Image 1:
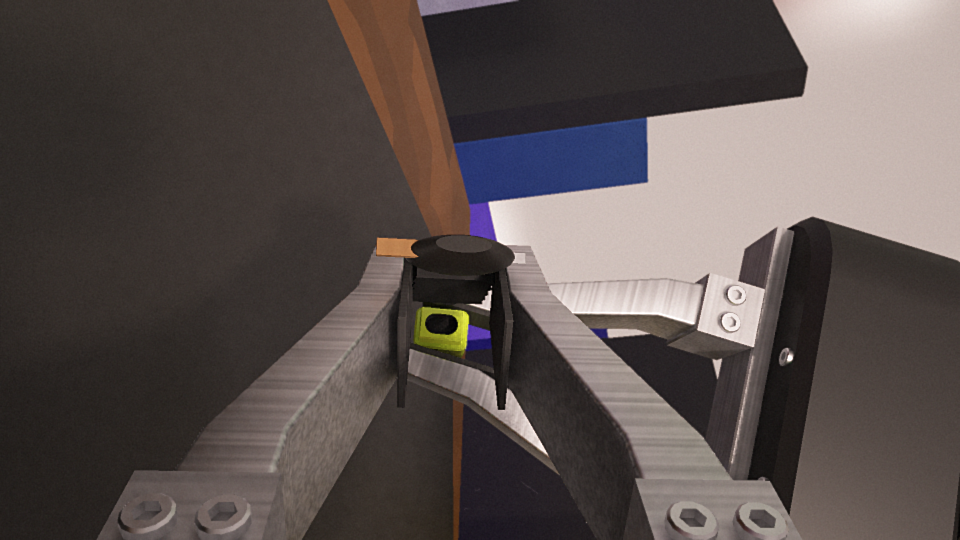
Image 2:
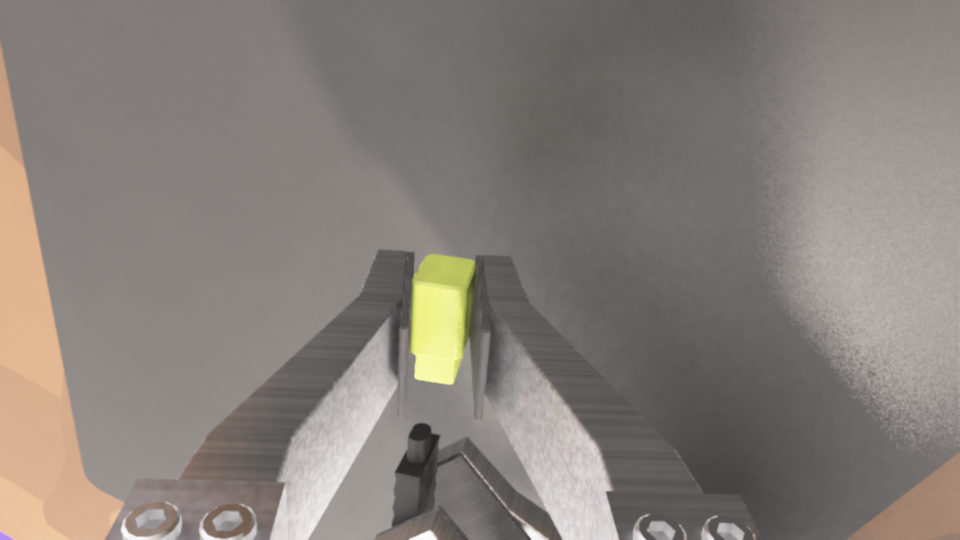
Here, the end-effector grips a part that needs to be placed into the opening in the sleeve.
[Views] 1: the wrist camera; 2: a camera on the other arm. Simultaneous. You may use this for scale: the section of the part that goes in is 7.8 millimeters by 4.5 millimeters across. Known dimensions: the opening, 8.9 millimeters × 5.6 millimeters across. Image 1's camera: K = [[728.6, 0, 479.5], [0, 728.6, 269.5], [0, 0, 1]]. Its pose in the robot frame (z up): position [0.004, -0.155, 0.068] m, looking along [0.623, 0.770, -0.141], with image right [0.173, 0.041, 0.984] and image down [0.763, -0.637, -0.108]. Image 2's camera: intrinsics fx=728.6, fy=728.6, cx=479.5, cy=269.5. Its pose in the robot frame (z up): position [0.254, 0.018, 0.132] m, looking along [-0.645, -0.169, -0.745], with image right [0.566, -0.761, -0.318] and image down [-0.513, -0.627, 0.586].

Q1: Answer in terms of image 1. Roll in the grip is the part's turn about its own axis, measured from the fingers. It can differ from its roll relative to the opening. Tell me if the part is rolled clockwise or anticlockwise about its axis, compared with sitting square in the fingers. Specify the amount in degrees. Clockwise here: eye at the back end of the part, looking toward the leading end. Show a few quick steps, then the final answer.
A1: Across its leading end, its midline runs from [428, 295] to [460, 296]
Square in the fingers, that would run from [428, 295] to [460, 296]
So it's rolled about 0°
Answer: 0°
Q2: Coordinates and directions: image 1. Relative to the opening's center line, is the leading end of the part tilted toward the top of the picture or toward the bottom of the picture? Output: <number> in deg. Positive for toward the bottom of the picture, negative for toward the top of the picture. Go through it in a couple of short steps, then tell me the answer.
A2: Leading end at [444, 296]
30 mm back along its center line: [456, 264]
If it were straight, that would be at [447, 263]
The difference has a component of 0.2 px toward the bottom of the picture
At about 4.72 px/mm, that's 0.2 / 4.72 = 0.0 mm
Its back end leans asin(0.0 / 30) = 0° that way
Answer: 0
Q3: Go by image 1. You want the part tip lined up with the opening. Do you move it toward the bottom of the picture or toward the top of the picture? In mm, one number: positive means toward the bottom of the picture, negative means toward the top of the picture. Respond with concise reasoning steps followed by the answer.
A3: Leading end at [444, 296], opening at [441, 324]
Gap along the axis ≈ 18.2 mm
Pushed straight in, it lands at [443, 310]
Its miss has a component of 13.1 px toward the top of the picture
Scale that way ≈ 3.68 px/mm
Offset = 13.1 / 3.68 = 3.6 mm
Answer: 3.6
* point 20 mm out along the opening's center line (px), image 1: [442, 308]
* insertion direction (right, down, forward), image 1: [-0.07, 0.25, 0.96]
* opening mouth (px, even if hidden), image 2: [439, 367]
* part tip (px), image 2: [420, 431]
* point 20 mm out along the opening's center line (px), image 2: [434, 440]
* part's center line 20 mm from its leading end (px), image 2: [415, 501]
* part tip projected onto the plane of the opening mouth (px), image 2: [423, 365]
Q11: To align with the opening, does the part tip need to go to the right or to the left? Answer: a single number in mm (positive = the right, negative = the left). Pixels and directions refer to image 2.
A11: 3.5
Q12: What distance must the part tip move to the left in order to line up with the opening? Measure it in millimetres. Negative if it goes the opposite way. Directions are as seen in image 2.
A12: -3.5
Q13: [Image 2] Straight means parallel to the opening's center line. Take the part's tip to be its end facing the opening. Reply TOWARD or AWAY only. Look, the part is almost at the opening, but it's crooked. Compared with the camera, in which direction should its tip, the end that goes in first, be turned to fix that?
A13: TOWARD
